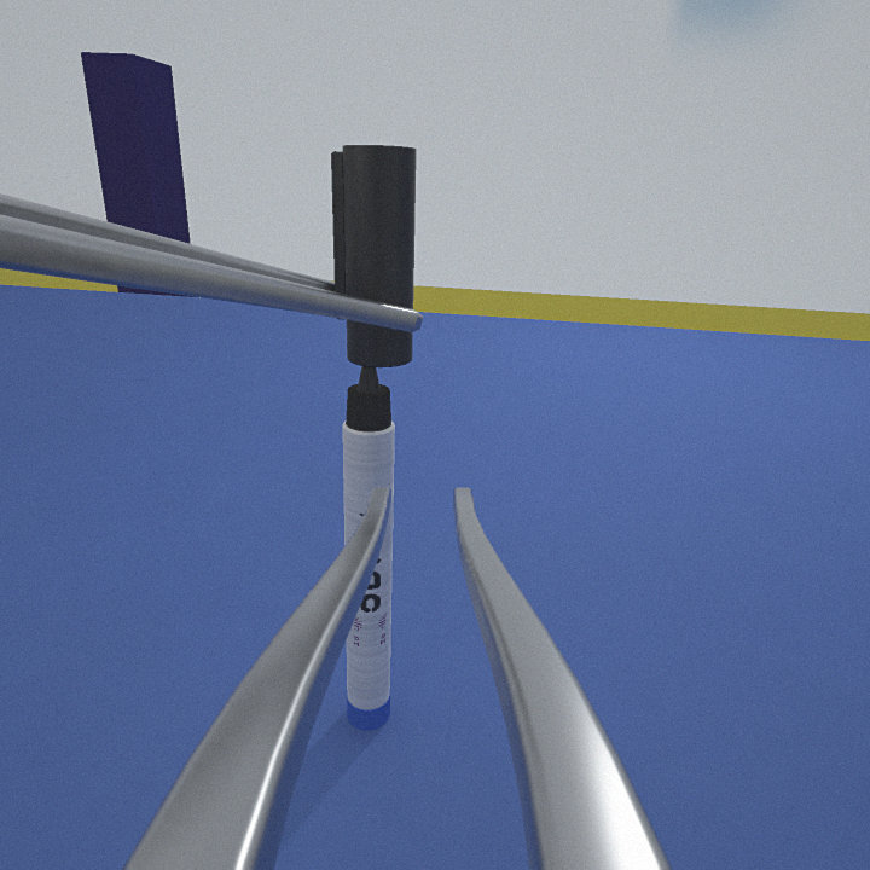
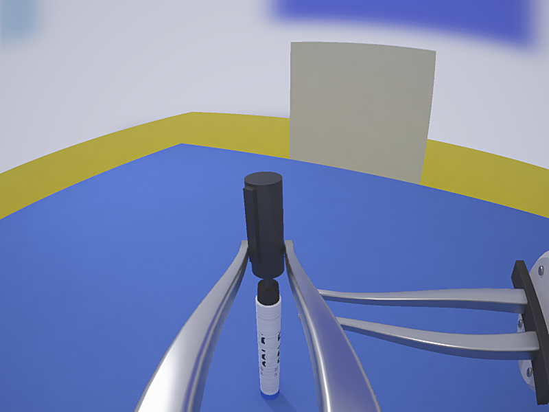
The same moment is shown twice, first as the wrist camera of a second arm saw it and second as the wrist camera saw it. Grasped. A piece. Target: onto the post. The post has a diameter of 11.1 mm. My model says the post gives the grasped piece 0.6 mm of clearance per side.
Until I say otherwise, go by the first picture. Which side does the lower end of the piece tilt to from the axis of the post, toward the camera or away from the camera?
Toward
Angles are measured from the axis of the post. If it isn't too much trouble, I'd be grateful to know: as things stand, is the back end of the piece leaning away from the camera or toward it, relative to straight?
Away
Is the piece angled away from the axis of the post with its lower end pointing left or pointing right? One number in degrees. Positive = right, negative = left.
0
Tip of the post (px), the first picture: [368, 366]
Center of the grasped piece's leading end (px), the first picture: [379, 359]
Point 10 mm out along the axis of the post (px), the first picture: [368, 324]
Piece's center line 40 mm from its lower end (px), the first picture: [379, 175]
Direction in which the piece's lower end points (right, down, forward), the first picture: [-0.03, 0.93, 0.36]
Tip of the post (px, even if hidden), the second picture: [268, 275]
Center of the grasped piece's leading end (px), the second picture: [268, 269]
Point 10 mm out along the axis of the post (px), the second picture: [267, 258]
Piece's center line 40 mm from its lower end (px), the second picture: [263, 190]
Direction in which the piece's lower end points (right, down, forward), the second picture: [0.04, 0.89, 0.46]
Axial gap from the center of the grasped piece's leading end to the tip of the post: 1.6 mm
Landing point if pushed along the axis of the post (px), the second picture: [268, 271]
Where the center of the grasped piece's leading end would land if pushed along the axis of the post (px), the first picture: [379, 365]
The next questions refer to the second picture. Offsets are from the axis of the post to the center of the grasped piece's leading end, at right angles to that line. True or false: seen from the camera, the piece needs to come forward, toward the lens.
True
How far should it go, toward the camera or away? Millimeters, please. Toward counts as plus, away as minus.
+2.7 mm
